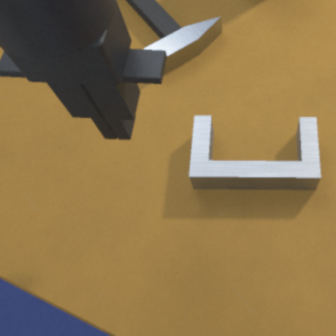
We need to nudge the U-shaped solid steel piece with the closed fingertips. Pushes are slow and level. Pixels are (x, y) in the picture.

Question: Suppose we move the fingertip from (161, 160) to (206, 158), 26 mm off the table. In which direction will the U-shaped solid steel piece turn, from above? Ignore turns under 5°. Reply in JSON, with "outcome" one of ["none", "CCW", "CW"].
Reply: {"outcome": "none"}

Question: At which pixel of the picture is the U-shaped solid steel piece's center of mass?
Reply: (255, 161)
